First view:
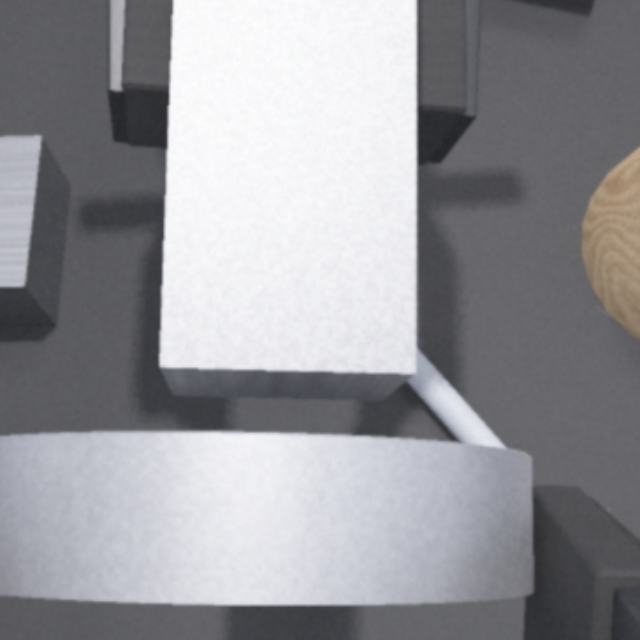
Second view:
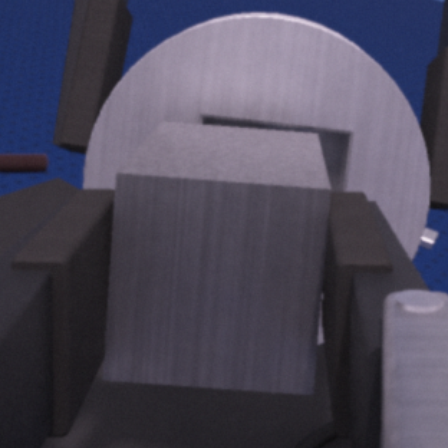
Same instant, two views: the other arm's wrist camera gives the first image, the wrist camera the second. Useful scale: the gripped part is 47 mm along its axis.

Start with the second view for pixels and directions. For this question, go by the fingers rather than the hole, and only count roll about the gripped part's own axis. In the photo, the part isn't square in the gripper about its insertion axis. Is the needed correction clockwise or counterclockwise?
Counterclockwise
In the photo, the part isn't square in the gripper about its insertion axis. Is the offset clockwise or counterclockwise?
Clockwise
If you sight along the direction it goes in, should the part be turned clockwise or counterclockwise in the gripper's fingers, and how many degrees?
Counterclockwise, 4 degrees
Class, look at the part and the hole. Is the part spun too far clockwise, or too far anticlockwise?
anticlockwise
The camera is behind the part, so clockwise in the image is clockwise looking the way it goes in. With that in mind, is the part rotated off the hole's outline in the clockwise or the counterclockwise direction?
It's rotated off in the counterclockwise direction.
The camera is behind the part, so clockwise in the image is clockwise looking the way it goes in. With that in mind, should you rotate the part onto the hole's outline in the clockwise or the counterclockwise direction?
Rotate it in the clockwise direction.
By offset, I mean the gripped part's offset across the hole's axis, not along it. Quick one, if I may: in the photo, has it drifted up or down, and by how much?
Up, 1 mm
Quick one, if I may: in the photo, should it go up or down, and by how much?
Down, 1 mm
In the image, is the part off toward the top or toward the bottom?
Top
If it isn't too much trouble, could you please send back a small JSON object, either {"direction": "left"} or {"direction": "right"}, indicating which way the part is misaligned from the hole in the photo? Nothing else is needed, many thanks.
{"direction": "left"}
